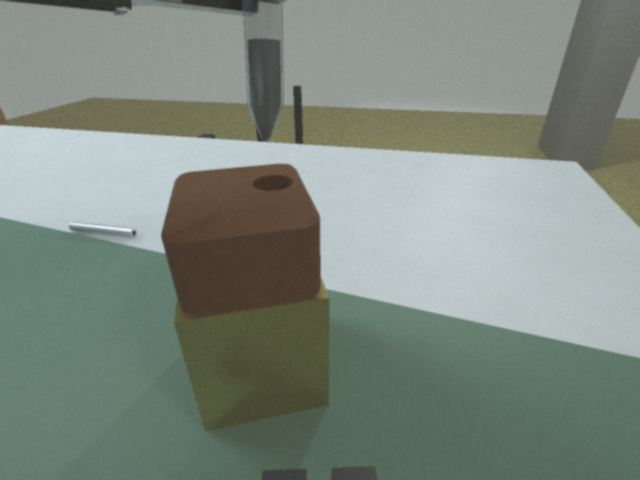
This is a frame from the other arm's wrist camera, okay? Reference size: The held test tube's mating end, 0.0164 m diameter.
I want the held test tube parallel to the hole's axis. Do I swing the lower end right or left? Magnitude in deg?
3 deg right
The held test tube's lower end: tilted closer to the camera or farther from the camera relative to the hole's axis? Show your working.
If it were straight, the held test tube would be seen about 74° from end-on
It's seen about 84° from end-on
Its top leans 84 - 74 = 10° farther from the camera, so its lower end points closer to the camera
So: closer
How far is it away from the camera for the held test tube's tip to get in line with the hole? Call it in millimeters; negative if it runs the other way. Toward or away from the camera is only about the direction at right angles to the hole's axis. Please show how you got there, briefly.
Lower end at (266, 139), hole at (272, 182)
Gap along the axis ≈ 19.7 mm
Pushed straight in, it lands at (270, 179)
Its miss has a component of 3.2 px farther from the camera
Scale that way ≈ 0.79 px/mm
Offset = 3.2 / 0.79 = 4.1 mm
So: -4.1
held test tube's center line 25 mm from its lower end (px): (265, 81)
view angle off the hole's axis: 67 deg
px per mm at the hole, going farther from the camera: 0.8
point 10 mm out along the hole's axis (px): (271, 162)
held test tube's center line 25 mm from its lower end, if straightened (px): (261, 81)
